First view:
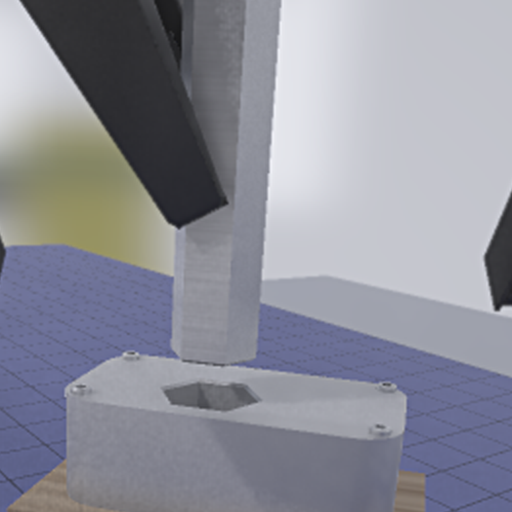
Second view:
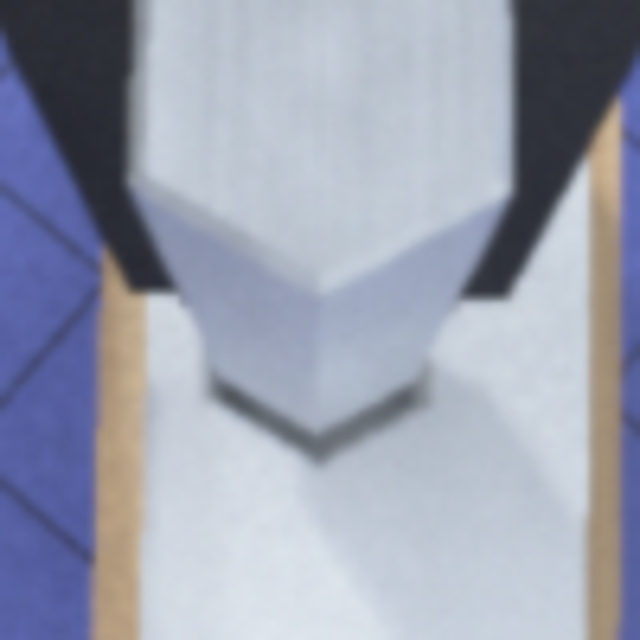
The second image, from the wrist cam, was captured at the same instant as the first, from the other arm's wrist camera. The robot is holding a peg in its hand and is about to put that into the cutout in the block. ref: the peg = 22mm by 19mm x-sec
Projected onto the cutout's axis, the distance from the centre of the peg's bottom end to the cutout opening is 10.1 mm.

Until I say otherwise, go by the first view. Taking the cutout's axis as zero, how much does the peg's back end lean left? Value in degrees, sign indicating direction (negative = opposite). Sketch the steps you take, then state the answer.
Tip at (212, 355)
50 mm back along its center line: (223, 146)
If it were straight, that would be at (223, 146)
The difference has a component of 0.0 px left
At about 4.35 px/mm, that's 0.0 / 4.35 = 0.0 mm
Its back end leans asin(0.0 / 50) = 0° that way
Answer: 0

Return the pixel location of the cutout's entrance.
(210, 393)

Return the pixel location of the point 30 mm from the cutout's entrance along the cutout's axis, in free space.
(217, 276)

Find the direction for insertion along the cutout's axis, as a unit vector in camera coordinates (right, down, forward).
[-0.05, 0.95, 0.31]

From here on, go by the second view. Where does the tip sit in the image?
(318, 322)

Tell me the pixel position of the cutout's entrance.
(318, 336)

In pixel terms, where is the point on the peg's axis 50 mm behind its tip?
(319, 224)

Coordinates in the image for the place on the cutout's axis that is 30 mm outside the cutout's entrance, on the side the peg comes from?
(318, 291)

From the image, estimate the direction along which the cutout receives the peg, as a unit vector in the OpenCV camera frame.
[0.03, 0.04, 1.00]

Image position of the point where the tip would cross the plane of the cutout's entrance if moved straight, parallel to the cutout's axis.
(318, 336)

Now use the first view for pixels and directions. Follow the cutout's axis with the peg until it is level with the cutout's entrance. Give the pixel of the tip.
(210, 393)
